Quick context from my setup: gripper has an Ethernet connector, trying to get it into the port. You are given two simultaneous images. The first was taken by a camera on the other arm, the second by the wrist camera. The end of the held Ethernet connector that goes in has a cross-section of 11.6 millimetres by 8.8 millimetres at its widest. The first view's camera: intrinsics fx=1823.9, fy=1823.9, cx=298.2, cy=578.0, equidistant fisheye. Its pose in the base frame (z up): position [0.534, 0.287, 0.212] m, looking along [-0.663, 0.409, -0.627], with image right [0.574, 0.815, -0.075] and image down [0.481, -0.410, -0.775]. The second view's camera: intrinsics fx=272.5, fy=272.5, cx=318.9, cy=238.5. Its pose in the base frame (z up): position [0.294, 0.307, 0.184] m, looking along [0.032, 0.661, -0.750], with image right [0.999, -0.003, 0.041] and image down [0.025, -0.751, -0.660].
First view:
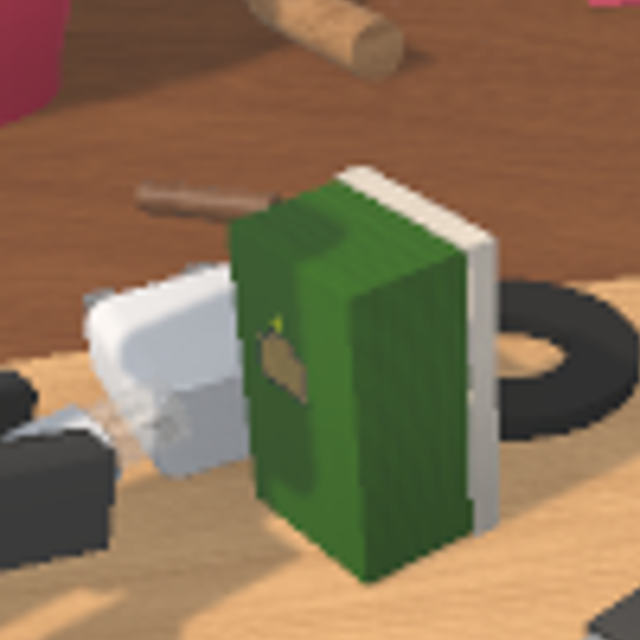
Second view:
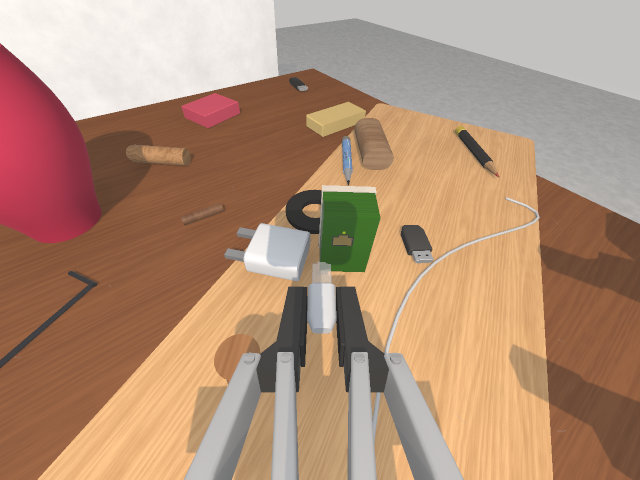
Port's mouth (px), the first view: [283, 368]
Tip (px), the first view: [171, 406]
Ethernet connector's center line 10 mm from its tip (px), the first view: [121, 430]
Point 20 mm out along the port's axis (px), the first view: [181, 412]
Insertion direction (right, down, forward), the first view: [0.82, -0.41, 0.41]
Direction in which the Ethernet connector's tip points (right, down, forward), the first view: [0.81, -0.44, 0.38]
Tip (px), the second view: [321, 266]
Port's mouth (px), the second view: [342, 241]
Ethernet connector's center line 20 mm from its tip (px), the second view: [321, 294]
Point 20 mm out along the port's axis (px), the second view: [344, 266]
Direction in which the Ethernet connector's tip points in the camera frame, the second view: [0.00, -0.78, 0.63]
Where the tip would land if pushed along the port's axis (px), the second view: [321, 248]
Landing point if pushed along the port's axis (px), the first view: [243, 375]
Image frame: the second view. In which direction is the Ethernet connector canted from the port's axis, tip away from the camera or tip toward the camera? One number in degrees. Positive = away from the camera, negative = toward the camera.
-2
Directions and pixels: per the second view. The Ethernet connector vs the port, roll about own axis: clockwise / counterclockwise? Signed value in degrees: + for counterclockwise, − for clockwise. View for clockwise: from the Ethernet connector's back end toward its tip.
2
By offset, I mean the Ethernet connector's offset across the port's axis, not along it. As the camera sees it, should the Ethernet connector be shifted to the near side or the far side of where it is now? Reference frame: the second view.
the near side
